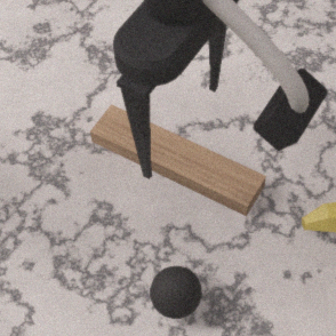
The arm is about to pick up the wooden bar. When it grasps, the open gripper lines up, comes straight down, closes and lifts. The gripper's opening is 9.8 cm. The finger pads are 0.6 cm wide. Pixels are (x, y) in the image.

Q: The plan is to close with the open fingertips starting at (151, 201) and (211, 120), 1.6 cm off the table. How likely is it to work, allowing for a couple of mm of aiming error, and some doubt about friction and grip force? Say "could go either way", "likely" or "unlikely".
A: could go either way
